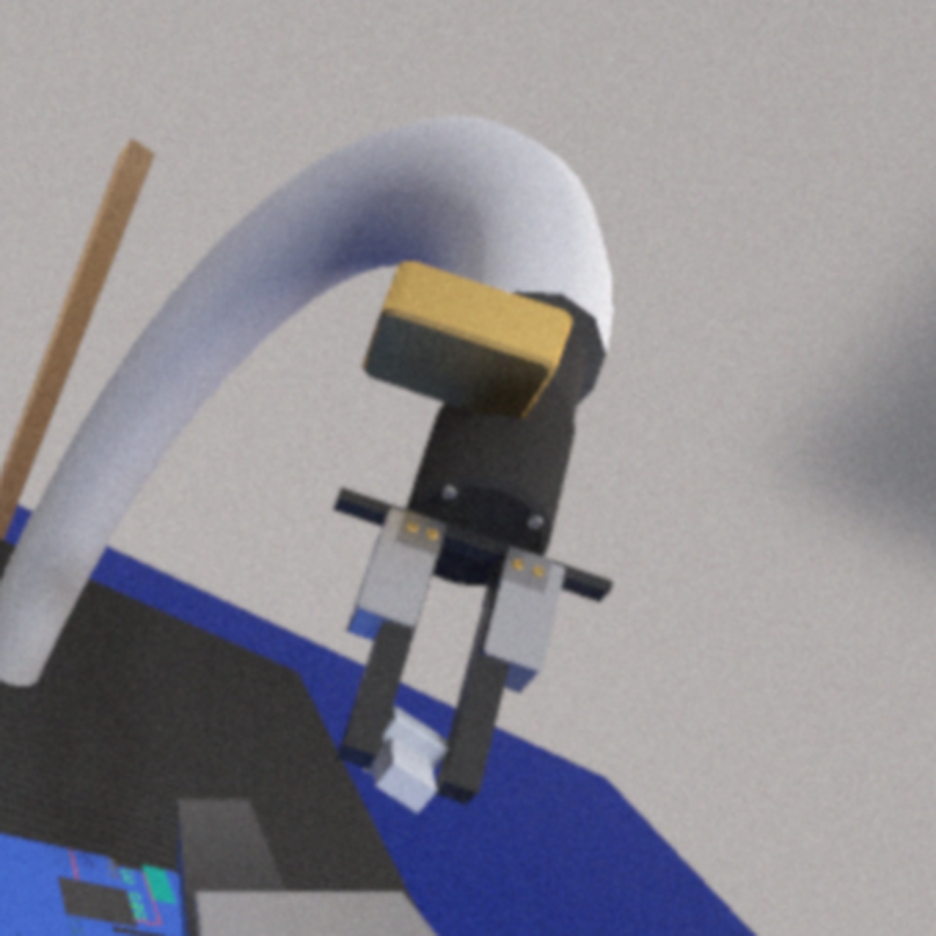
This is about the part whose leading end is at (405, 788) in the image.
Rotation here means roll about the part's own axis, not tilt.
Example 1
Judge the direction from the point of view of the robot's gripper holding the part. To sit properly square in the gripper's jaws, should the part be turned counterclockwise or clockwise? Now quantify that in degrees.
13° clockwise
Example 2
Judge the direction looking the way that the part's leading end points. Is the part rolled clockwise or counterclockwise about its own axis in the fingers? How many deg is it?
13° counterclockwise
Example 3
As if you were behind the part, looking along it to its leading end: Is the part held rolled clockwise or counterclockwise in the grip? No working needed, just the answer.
Counterclockwise
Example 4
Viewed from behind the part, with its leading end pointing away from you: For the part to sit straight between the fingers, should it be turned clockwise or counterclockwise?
Clockwise
